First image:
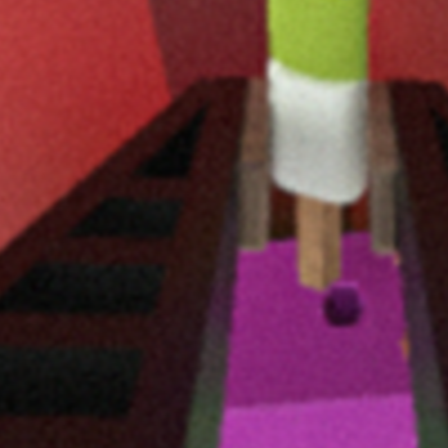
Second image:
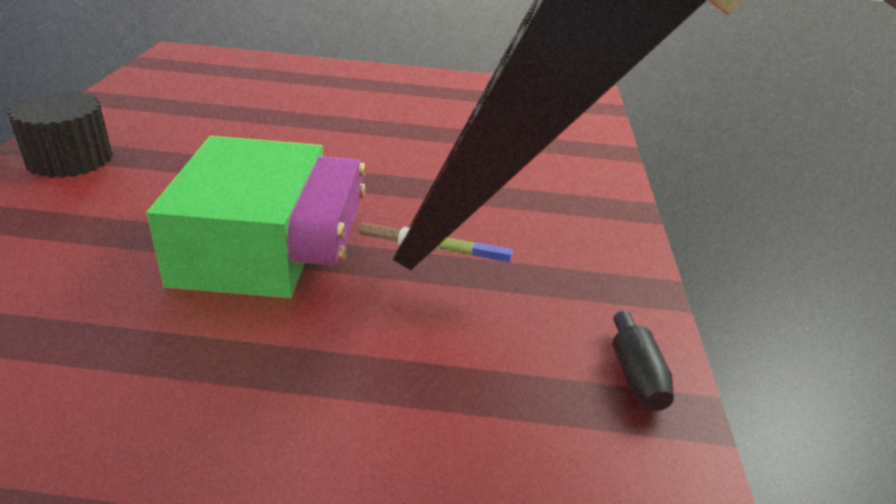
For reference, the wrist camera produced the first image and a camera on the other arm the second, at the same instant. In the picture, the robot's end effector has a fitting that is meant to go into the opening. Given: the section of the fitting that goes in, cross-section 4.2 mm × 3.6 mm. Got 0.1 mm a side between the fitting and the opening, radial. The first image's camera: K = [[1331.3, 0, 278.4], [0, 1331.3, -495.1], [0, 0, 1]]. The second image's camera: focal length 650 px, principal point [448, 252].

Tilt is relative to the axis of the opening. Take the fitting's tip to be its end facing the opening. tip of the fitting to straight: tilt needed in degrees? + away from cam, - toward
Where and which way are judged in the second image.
-8°

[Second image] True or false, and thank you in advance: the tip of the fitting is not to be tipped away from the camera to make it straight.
True

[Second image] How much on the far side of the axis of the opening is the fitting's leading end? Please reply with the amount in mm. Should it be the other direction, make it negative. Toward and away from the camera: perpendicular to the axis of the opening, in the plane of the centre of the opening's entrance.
+1

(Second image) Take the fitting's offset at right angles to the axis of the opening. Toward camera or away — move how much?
1 mm toward the camera.

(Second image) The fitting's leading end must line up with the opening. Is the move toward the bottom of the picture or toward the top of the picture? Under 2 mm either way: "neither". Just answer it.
neither

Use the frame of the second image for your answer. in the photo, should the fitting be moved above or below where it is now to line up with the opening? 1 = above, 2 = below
2

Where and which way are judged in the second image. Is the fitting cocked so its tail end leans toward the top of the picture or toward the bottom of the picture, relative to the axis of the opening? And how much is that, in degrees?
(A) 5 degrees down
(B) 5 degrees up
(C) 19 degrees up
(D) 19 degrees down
A

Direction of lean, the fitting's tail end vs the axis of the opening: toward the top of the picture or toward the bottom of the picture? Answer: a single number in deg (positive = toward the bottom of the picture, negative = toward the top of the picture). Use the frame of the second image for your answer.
+5

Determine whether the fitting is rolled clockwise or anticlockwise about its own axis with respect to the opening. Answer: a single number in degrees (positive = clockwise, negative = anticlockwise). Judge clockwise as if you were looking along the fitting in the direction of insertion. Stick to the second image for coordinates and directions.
+18
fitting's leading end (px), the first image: [318, 271]
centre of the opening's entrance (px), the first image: [343, 304]
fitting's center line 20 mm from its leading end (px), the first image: [318, 116]
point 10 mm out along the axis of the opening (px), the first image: [326, 233]
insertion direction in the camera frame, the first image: [0.17, 0.89, 0.41]
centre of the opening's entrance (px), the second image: [344, 230]
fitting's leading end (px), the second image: [361, 228]
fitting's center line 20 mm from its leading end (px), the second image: [422, 239]
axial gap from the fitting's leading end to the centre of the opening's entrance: 5 mm
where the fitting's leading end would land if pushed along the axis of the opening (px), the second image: [345, 227]
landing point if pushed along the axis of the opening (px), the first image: [327, 306]

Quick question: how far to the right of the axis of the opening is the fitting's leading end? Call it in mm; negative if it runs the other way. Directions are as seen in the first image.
-2

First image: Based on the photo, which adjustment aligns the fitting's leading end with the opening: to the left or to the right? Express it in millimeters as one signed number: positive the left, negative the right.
-2
